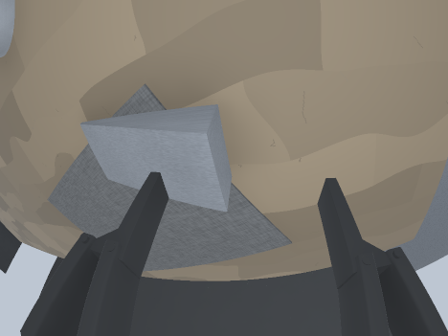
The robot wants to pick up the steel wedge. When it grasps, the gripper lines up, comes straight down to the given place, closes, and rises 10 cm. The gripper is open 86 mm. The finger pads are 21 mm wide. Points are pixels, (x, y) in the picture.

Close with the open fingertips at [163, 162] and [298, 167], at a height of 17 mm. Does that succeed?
No
